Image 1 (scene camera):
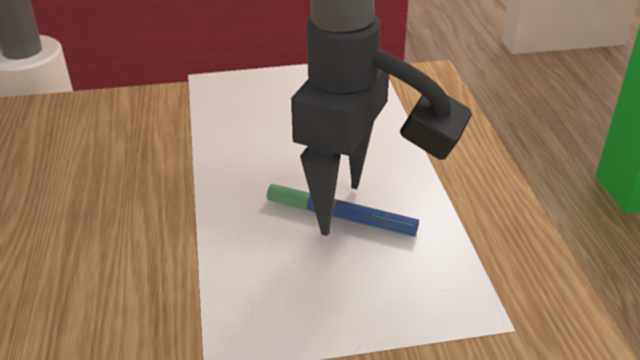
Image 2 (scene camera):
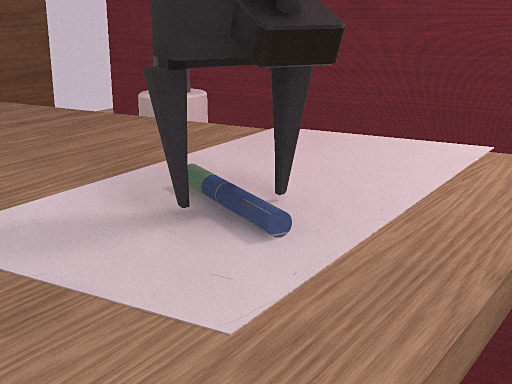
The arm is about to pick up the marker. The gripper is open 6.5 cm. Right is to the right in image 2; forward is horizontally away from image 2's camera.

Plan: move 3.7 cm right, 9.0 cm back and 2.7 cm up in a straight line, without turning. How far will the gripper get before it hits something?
All the way
